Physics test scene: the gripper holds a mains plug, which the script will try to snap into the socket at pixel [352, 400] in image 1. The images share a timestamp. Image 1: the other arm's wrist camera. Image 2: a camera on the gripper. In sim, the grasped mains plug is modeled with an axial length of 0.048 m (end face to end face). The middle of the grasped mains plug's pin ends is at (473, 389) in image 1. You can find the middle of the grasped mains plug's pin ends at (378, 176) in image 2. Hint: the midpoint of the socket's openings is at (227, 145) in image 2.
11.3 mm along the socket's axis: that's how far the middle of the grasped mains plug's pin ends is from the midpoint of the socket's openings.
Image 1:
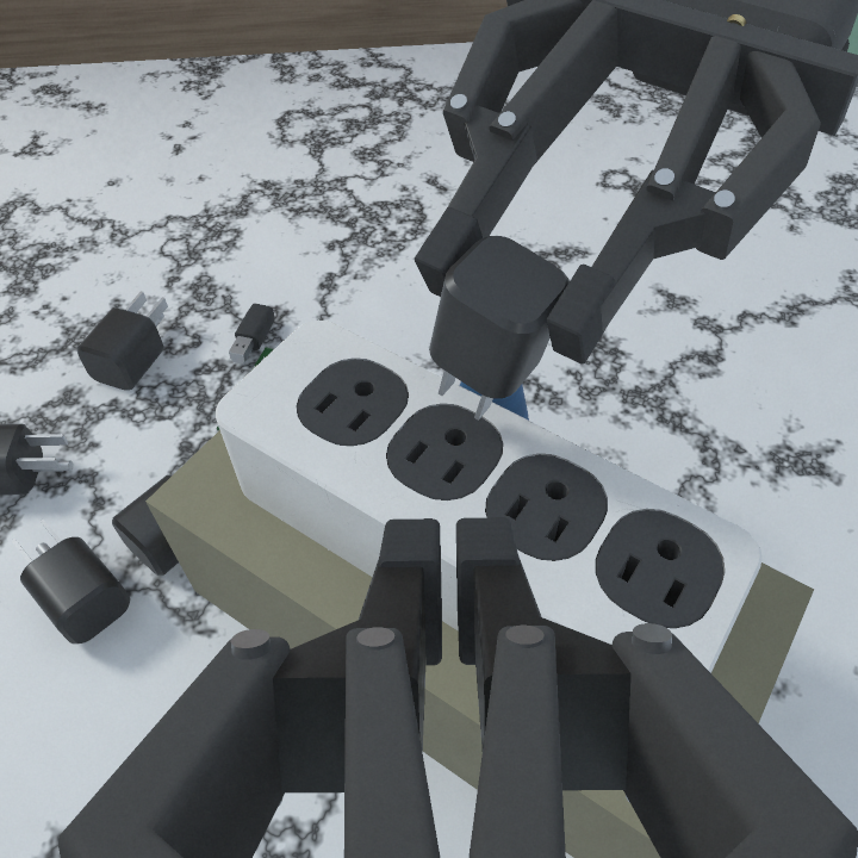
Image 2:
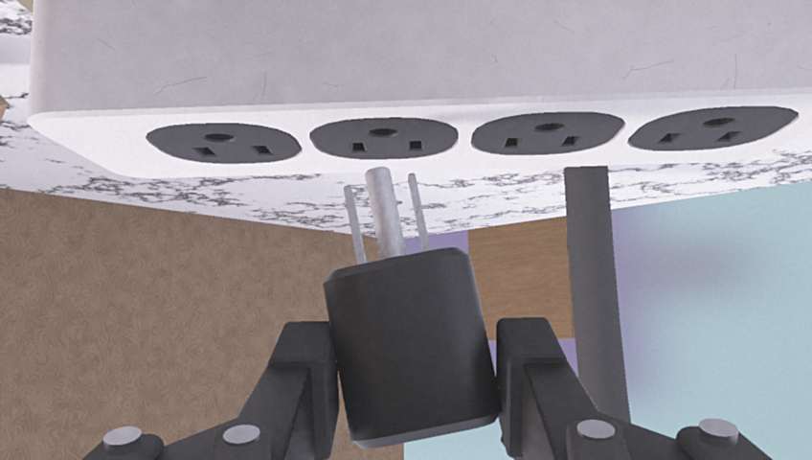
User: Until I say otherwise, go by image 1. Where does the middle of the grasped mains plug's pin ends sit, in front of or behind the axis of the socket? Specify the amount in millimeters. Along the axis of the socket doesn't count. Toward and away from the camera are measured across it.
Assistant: In front, 7.2 mm
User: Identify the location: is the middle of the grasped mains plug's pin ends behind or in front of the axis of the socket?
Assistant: In front
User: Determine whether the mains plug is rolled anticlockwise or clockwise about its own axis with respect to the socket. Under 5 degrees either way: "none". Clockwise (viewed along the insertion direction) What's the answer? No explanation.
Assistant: none
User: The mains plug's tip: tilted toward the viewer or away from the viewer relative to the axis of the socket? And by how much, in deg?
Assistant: Away, 6 degrees
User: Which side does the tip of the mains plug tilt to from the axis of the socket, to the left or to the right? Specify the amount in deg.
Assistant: Left, 8 degrees
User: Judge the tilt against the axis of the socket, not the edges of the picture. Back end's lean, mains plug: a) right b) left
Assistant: a
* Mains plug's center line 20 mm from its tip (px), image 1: (487, 348)
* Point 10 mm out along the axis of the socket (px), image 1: (350, 378)
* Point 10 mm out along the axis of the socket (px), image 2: (226, 191)
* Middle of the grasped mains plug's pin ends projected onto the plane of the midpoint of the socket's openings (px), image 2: (377, 119)
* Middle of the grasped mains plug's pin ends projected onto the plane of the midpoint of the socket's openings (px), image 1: (472, 413)
